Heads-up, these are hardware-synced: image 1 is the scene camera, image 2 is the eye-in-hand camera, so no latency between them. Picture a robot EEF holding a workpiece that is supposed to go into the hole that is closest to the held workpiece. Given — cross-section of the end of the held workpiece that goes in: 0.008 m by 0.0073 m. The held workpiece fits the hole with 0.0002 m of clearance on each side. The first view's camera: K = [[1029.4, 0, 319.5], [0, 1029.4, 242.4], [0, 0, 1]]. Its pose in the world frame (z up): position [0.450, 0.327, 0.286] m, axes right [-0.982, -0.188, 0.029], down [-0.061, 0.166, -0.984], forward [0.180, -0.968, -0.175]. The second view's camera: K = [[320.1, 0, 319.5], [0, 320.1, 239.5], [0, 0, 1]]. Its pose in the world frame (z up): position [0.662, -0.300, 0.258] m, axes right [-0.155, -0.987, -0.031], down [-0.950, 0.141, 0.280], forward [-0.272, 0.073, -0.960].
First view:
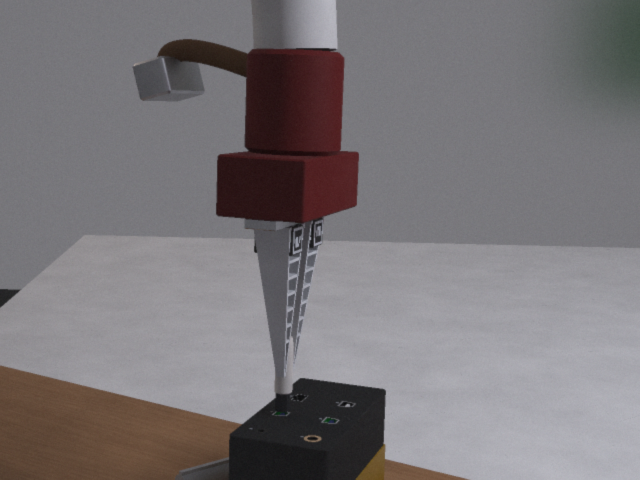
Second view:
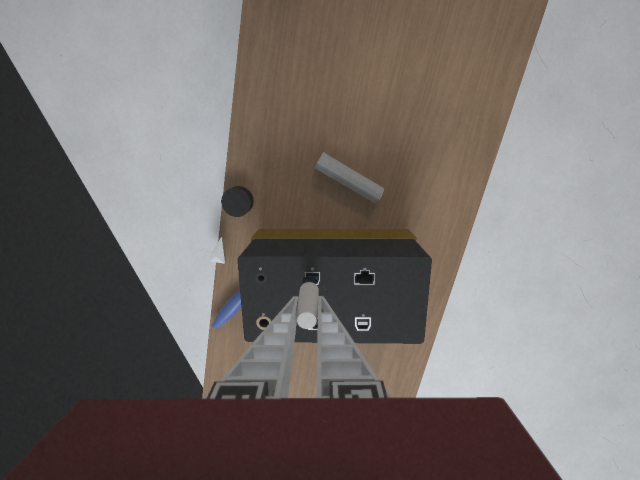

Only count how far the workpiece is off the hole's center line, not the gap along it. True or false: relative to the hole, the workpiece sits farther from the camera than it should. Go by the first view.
False
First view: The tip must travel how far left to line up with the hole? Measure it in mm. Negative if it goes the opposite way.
+1
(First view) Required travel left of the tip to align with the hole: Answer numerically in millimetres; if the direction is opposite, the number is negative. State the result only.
+1
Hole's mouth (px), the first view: (281, 413)
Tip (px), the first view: (282, 410)
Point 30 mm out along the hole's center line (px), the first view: (282, 367)
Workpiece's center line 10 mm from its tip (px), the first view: (283, 395)
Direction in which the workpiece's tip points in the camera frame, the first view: [-0.04, 0.99, 0.15]
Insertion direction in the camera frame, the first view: [-0.03, 0.98, 0.17]
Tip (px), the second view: (309, 282)
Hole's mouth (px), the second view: (312, 278)
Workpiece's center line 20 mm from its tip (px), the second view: (308, 296)
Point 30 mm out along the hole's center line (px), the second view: (309, 300)
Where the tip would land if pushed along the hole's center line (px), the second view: (310, 280)
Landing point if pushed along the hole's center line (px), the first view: (282, 414)
